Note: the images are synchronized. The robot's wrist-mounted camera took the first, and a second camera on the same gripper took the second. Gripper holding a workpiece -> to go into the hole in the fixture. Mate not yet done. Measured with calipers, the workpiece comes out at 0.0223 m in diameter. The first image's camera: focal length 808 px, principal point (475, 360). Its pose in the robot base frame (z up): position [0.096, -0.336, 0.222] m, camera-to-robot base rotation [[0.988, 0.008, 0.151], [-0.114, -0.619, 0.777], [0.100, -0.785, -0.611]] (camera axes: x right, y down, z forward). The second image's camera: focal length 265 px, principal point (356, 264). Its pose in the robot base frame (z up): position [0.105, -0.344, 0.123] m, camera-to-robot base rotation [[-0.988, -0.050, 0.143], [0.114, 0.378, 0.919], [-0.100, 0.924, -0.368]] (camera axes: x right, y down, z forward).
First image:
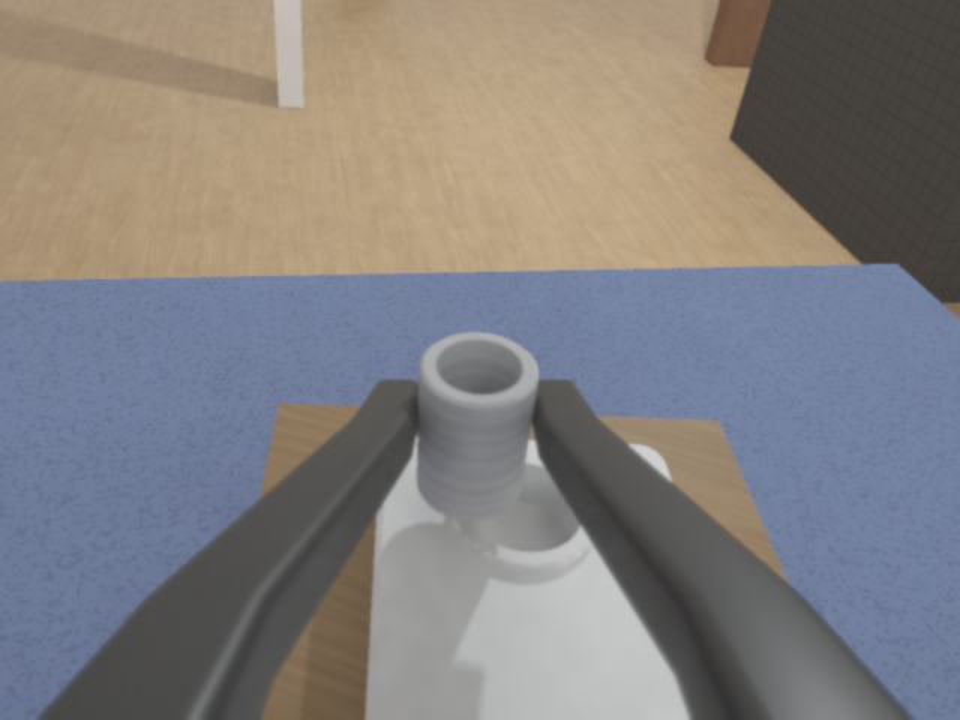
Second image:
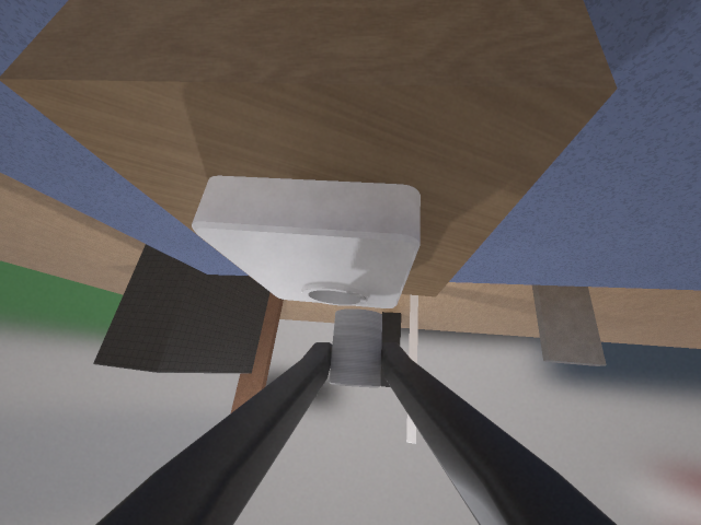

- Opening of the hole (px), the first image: (524, 504)
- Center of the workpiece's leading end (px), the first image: (469, 479)
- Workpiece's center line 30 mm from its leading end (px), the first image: (479, 369)
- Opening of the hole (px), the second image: (334, 298)
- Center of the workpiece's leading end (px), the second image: (358, 314)
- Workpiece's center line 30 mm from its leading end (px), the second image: (354, 383)
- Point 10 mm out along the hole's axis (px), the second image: (331, 318)
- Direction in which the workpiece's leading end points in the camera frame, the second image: [0.07, -0.92, 0.38]
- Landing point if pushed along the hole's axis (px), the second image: (360, 300)
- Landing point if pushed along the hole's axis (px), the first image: (466, 501)
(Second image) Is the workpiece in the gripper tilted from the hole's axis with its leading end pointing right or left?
Left
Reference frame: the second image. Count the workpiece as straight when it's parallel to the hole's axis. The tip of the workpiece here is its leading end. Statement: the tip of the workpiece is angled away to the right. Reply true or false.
false
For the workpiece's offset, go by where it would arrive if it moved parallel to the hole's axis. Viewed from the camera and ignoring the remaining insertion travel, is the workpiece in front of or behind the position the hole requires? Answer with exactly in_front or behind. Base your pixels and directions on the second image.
in_front
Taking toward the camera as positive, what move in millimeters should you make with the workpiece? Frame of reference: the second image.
-0.9 mm
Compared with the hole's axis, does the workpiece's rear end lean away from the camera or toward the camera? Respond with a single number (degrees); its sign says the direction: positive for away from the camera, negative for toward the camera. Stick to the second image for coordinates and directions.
-1
